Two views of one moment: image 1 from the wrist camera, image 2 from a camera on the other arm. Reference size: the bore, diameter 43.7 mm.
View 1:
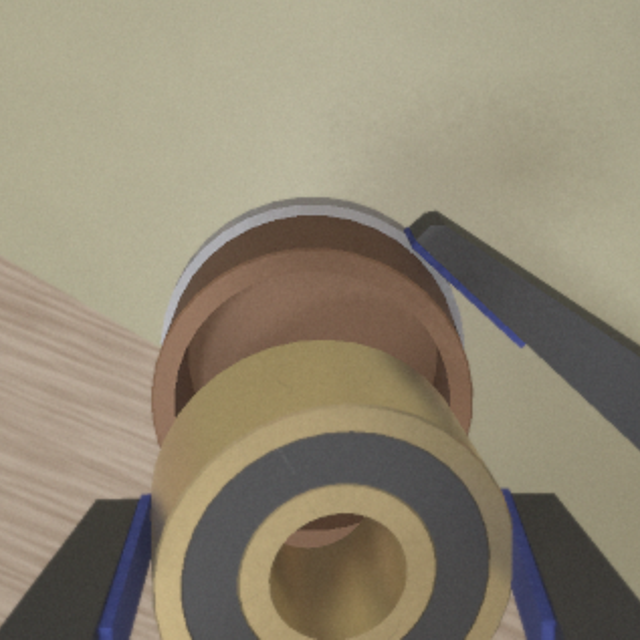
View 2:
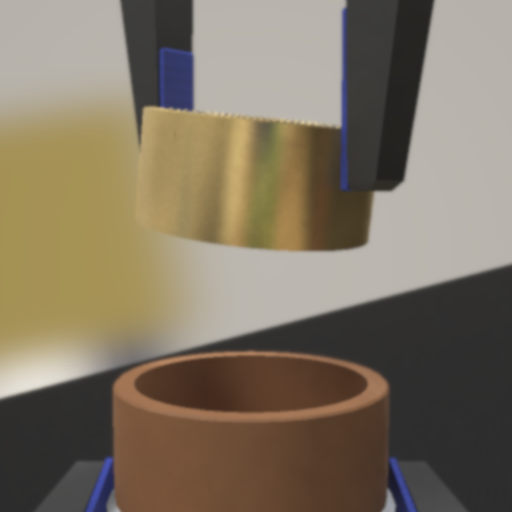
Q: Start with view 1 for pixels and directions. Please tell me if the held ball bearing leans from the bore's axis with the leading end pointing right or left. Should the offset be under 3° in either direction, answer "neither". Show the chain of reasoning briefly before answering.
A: Leading end at (313, 492)
20 mm back along its center line: (338, 577)
If it were straight, that would be at (312, 576)
The difference has a component of 26.3 px right
At about 8.66 px/mm, that's 26.3 / 8.66 = 3.0 mm
Its rear end leans asin(3.0 / 20) = 9° that way, so its leading end points left
So: Left
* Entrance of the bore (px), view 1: (312, 404)
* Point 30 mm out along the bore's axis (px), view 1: (311, 497)
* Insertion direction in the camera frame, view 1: [-0.01, -0.17, 0.98]
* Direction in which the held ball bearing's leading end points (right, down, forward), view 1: [-0.16, -0.18, 0.97]
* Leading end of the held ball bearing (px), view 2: (252, 227)
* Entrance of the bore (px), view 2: (251, 379)
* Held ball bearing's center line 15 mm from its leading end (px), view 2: (260, 146)
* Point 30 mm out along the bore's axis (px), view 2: (251, 220)
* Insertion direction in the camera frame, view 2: [0.00, 1.00, 0.07]
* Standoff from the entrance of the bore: 28.7 mm
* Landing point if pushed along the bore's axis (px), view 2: (252, 379)
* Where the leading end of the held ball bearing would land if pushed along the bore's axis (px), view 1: (313, 403)
